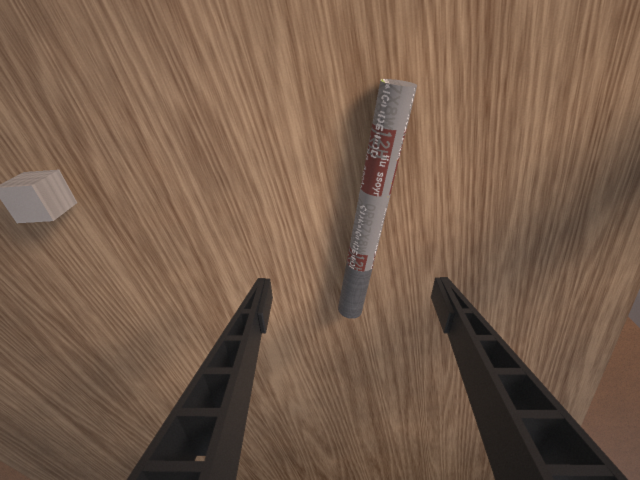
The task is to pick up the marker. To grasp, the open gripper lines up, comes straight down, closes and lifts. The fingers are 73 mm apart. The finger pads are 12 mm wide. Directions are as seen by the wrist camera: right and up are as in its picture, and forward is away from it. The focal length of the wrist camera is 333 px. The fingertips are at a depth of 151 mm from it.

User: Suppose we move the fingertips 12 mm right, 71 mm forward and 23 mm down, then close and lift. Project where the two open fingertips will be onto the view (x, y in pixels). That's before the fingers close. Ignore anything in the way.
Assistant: (305, 307) and (414, 307)

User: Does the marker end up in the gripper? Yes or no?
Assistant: Yes
